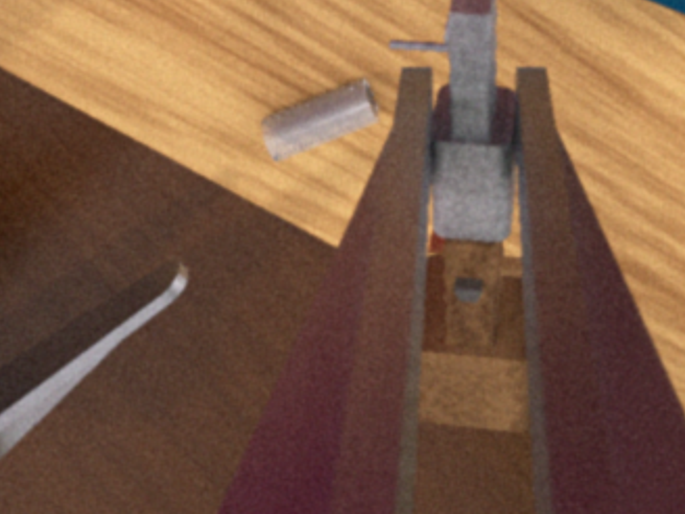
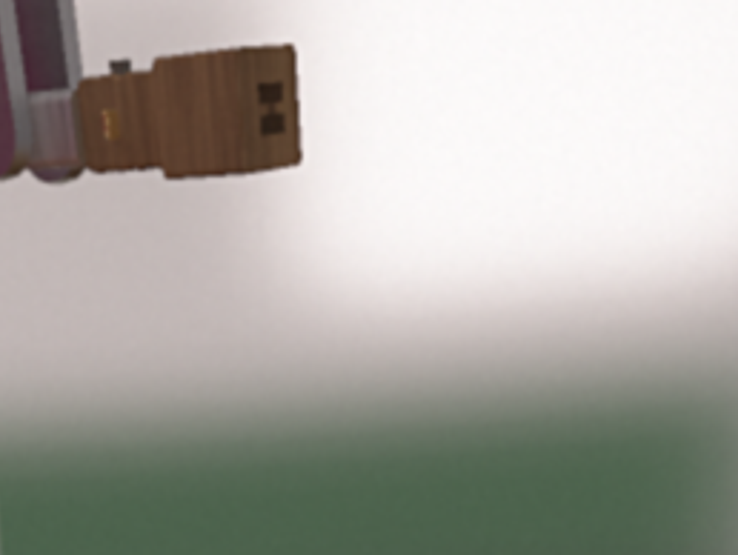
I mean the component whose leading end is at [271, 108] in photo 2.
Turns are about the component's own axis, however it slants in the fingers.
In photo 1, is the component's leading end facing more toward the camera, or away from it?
Away

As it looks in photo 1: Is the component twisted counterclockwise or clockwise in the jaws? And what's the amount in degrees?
Clockwise, 6°

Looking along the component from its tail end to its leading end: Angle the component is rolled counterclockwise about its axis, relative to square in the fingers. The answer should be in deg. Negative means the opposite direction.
-6

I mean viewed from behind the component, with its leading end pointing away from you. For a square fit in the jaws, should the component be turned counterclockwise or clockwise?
Counterclockwise
